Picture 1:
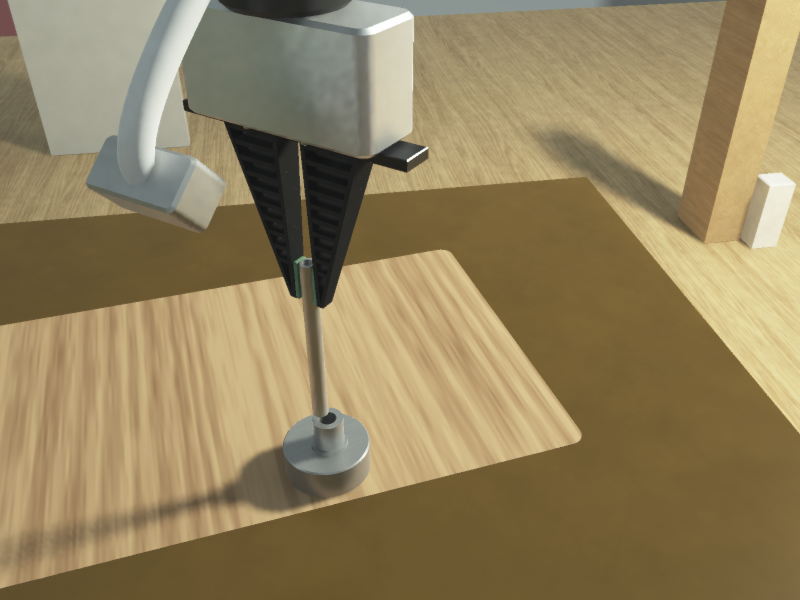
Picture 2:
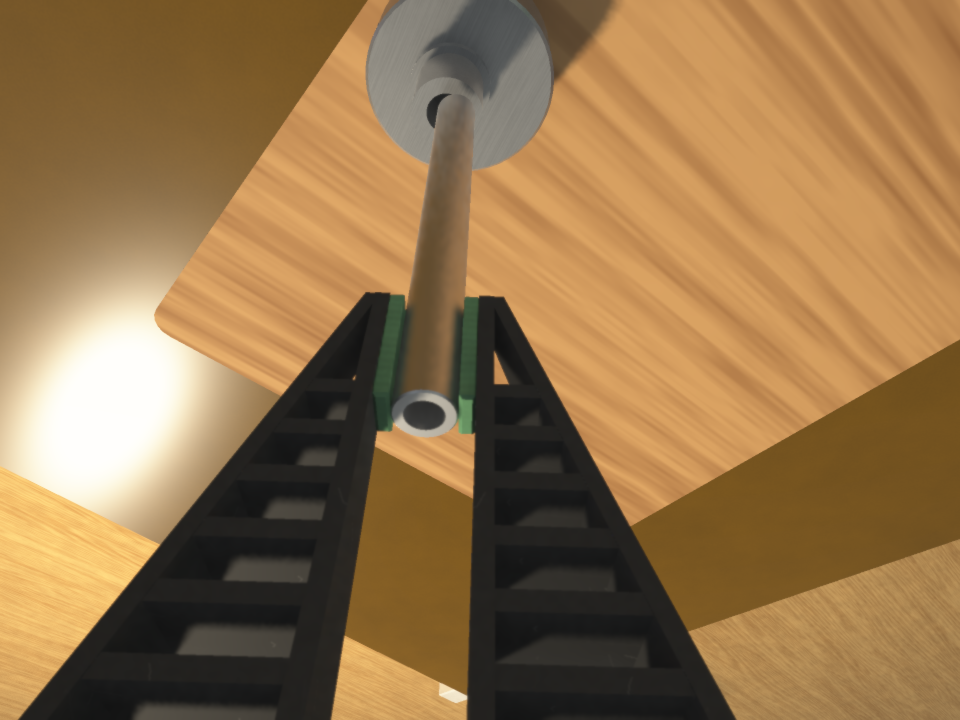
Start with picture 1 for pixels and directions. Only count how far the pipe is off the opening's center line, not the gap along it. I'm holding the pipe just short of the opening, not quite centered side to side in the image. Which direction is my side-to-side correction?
Rightward.
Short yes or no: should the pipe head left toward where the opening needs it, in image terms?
No
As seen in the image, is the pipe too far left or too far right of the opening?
Too far left
